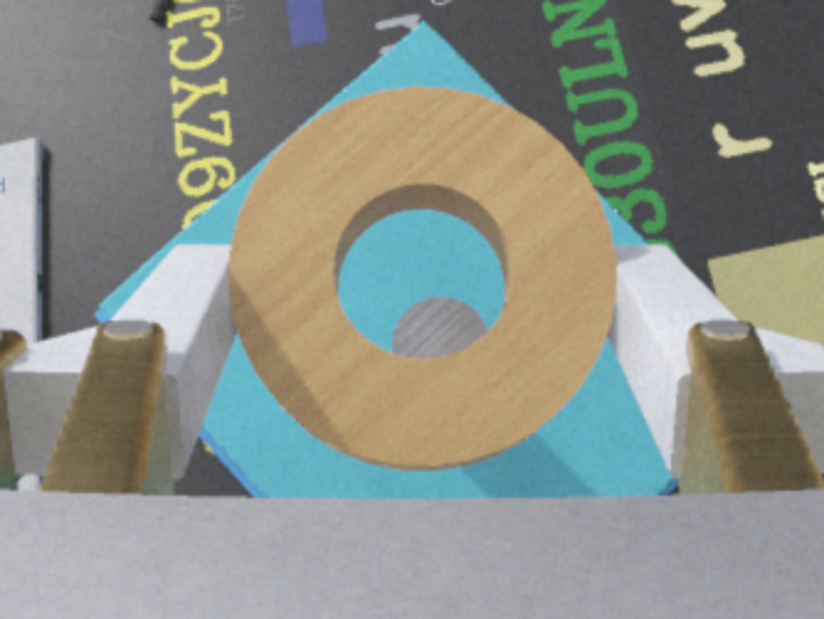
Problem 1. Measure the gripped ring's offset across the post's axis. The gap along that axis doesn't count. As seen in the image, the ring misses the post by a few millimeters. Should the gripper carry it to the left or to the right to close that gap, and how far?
To the right, 3 mm
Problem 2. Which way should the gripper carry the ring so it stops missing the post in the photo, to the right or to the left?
It should carry it to the right.
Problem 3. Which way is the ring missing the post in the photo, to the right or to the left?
It's missing it to the left.
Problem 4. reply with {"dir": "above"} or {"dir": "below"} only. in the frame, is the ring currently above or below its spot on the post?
{"dir": "above"}
